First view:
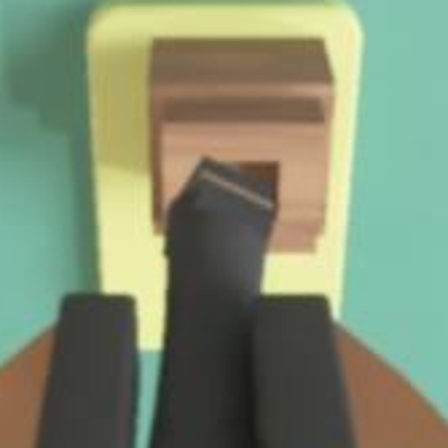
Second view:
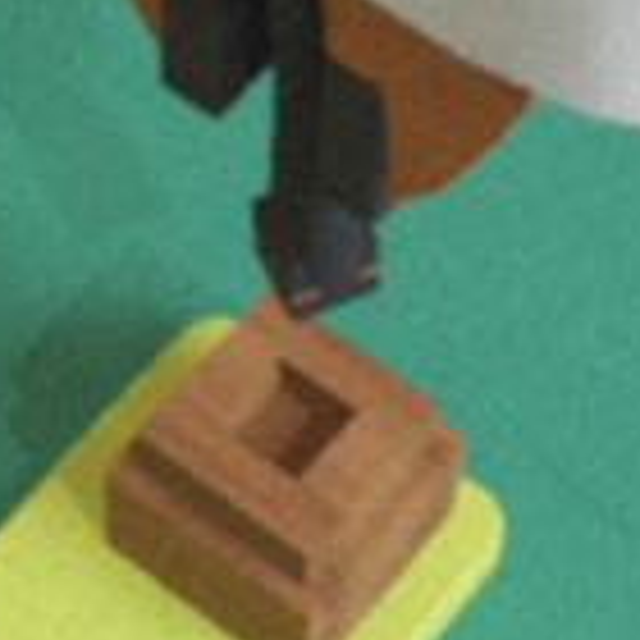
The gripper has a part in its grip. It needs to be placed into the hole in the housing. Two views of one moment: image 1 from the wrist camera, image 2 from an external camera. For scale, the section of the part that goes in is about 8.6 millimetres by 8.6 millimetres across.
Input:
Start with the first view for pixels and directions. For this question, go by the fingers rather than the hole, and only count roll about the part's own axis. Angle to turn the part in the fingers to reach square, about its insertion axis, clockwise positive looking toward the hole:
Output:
-28°
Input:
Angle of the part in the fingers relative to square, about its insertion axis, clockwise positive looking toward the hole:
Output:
+28°
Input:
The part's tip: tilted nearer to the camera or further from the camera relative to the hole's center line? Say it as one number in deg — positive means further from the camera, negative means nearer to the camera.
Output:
0
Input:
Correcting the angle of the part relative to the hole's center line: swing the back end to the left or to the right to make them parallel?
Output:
Right
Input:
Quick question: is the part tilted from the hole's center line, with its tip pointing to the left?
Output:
No
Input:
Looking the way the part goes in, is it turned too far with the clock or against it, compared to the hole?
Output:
With it
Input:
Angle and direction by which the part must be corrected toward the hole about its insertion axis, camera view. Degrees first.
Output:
28° counterclockwise
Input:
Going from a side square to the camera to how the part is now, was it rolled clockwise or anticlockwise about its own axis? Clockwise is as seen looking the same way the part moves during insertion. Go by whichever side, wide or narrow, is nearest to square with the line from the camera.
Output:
Clockwise
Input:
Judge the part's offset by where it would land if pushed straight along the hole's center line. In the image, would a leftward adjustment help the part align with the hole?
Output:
No
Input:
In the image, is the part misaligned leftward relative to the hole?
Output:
Yes
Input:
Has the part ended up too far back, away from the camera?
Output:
No
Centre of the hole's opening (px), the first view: [242, 191]
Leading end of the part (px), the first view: [219, 197]
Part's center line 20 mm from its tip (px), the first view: [211, 325]
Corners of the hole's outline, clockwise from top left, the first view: [205, 160], [280, 160], [277, 221], [205, 221]
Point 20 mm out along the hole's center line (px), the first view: [250, 300]
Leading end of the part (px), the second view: [316, 272]
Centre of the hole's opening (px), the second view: [288, 417]
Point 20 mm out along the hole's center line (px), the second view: [296, 297]
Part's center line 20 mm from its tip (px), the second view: [313, 138]
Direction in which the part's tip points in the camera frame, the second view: [0.03, 0.71, 0.70]
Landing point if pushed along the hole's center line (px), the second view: [310, 342]
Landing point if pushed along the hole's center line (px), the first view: [217, 140]
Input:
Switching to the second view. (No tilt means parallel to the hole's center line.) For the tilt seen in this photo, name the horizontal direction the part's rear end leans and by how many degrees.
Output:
Left, 3°
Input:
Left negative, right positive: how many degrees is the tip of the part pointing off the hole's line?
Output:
3°
